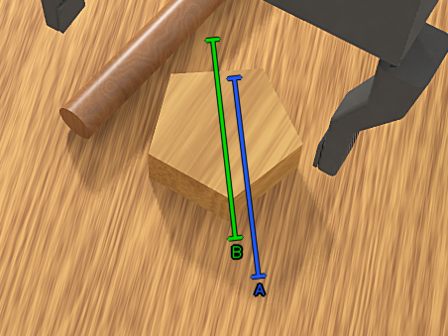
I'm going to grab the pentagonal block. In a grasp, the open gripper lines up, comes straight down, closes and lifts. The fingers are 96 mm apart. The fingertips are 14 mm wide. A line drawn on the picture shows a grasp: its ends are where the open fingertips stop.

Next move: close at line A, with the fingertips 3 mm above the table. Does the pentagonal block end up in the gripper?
Yes
